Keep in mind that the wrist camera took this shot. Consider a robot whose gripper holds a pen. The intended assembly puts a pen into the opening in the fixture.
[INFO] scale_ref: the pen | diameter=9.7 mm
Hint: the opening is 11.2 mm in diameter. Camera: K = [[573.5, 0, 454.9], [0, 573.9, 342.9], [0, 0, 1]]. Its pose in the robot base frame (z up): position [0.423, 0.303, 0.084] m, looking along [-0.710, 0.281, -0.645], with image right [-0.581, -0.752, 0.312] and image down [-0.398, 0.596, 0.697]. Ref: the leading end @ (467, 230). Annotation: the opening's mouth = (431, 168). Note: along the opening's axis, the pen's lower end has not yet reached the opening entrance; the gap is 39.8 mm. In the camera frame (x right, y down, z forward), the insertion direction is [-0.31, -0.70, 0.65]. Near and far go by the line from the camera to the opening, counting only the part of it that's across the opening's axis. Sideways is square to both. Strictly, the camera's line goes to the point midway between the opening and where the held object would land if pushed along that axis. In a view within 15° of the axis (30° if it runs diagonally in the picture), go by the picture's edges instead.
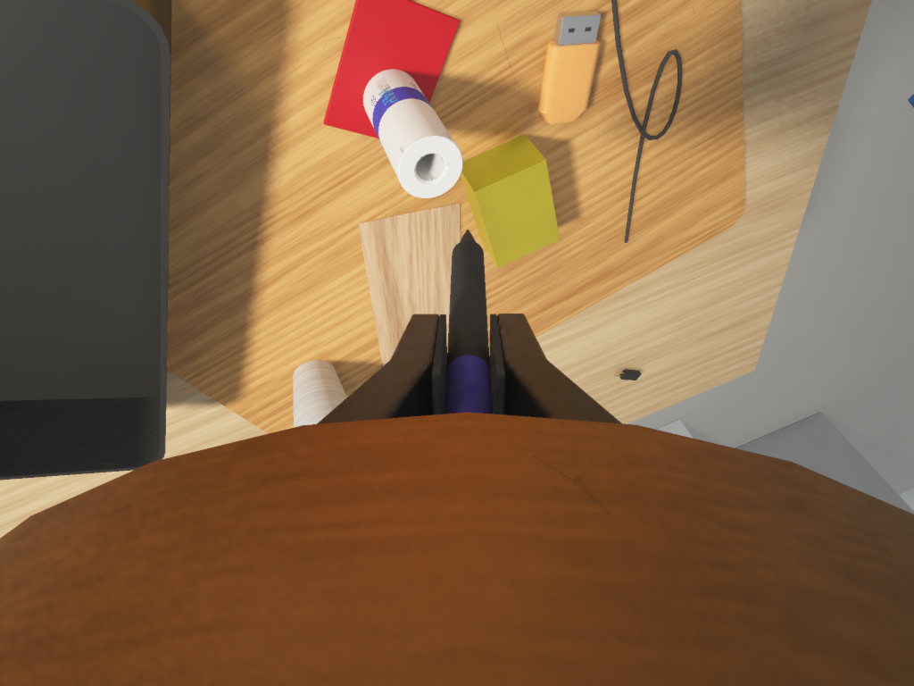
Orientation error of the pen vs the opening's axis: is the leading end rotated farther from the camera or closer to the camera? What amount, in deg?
19° farther

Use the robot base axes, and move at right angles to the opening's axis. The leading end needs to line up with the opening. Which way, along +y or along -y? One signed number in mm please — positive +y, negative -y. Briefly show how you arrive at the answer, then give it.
Move right ≈ -0.4 mm, along [-0.23, -0.97, 0.00]
Move farther from the camera ≈ -0.8 mm, along [-0.97, 0.23, 0.00]
y: -0.4 × -0.97 + -0.8 × 0.23 = 0.2 mm
Answer: 0.2

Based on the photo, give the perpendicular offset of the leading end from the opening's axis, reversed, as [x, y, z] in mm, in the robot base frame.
[0.9, 0.2, 0.0]

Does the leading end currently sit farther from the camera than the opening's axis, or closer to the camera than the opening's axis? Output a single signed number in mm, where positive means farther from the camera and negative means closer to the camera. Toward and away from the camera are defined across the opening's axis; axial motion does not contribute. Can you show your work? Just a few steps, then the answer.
Leading end at (467, 230), opening at (431, 168)
Gap along the axis ≈ 39.8 mm
Pushed straight in, it lands at (433, 169)
Its miss has a component of 1.9 px farther from the camera
Scale that way ≈ 2.31 px/mm
Offset = 1.9 / 2.31 = 0.8 mm
Answer: 0.8

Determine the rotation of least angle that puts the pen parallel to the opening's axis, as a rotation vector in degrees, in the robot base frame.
[7, -21, 0]

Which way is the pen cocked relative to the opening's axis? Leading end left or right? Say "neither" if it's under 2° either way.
Right

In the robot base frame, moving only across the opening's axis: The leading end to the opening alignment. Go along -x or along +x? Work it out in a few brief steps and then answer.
Move right ≈ -0.4 mm, along [-0.23, -0.97, 0.00]
Move farther from the camera ≈ -0.8 mm, along [-0.97, 0.23, 0.00]
x: -0.4 × -0.23 + -0.8 × -0.97 = 0.9 mm
Answer: +x

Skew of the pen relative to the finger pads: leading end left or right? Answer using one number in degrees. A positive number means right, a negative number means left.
0
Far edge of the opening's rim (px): (437, 179)
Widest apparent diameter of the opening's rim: 30 px
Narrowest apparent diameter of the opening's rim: 26 px
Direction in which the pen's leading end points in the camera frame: [0.02, -0.58, 0.82]
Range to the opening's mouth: 22.4 cm
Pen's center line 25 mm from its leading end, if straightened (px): (494, 278)
